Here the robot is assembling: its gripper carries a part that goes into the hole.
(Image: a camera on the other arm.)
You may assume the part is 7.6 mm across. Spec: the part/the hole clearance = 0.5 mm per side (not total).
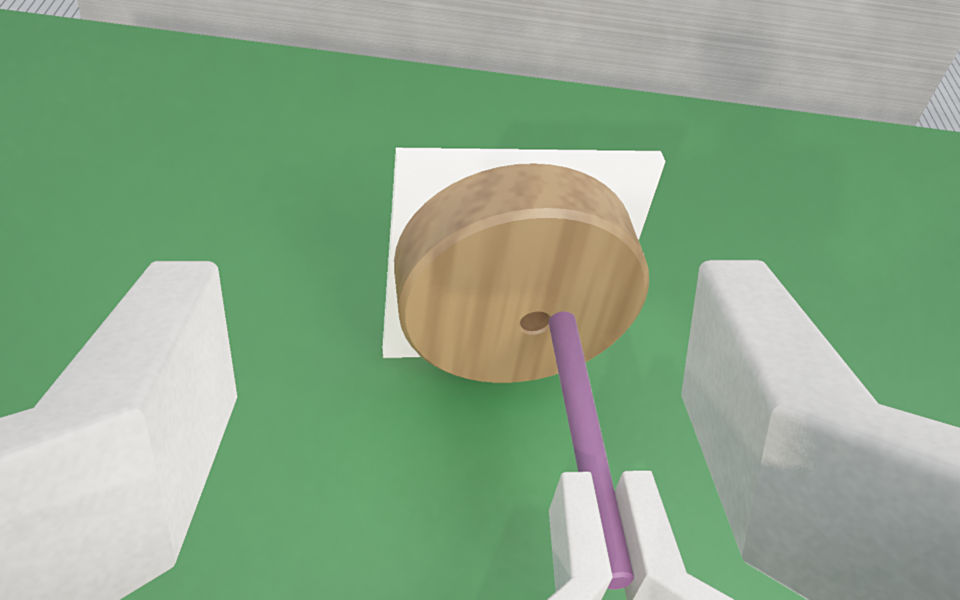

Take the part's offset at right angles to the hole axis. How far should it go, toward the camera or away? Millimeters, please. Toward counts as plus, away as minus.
-5.8 mm

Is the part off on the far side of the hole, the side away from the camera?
No

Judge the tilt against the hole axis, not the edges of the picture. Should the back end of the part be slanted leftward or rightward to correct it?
It should be slanted rightward.

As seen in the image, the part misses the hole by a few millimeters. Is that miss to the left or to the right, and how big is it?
To the right, 7.5 mm

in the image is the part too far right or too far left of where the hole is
too far right

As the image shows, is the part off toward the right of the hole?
Yes
